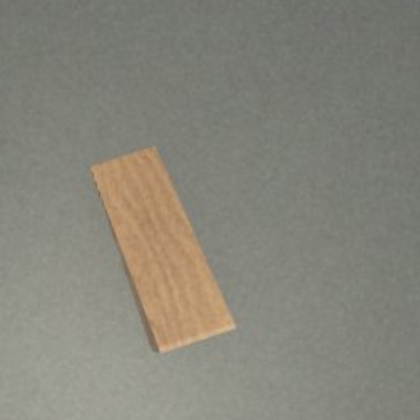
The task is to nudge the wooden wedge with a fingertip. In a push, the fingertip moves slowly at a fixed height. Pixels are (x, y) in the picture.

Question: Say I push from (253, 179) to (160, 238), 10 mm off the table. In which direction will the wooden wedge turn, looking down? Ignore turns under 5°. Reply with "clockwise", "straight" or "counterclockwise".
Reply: counterclockwise

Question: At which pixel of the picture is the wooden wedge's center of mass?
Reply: (164, 270)
